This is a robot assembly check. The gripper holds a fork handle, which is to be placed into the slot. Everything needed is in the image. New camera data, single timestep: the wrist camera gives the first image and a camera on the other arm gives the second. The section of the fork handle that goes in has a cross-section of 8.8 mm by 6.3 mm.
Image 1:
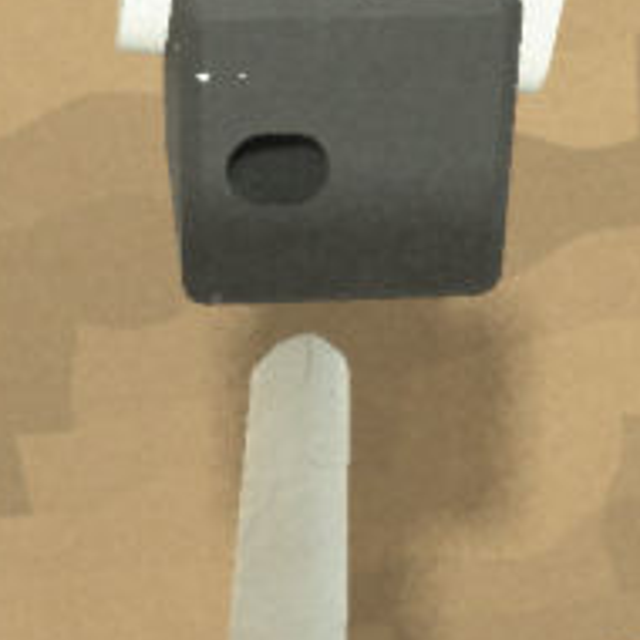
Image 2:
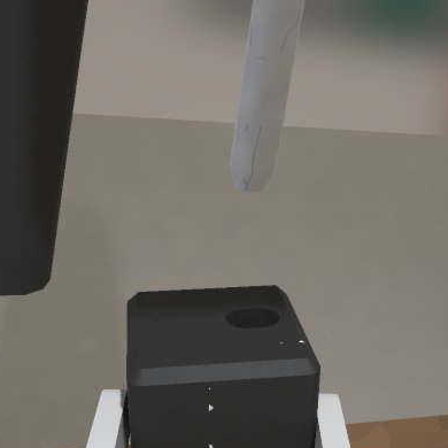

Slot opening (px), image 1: [278, 169]
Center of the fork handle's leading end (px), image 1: [300, 355]
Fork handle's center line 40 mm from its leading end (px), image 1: [287, 626]
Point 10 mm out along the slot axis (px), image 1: [288, 217]
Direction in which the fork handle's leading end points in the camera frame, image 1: [0.03, -0.54, 0.84]
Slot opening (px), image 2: [252, 318]
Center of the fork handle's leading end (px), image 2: [249, 188]
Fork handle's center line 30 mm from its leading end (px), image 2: [276, 16]
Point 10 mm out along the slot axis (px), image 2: [253, 269]
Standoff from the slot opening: 23 mm
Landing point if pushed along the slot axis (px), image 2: [247, 301]
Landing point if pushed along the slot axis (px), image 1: [276, 235]

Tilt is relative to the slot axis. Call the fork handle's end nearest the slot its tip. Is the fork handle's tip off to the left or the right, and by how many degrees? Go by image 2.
The left, 8°

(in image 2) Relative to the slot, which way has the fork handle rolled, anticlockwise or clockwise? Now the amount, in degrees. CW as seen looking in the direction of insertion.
Anticlockwise, 24°

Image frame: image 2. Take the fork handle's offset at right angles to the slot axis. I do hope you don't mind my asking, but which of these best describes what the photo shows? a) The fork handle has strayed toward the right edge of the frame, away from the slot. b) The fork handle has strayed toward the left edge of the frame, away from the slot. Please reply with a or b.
b

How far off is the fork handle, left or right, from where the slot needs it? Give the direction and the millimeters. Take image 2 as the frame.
1 mm left

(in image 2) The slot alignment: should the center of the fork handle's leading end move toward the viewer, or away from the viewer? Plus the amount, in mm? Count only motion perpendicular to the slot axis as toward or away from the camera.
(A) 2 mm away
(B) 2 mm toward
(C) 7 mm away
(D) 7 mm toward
D
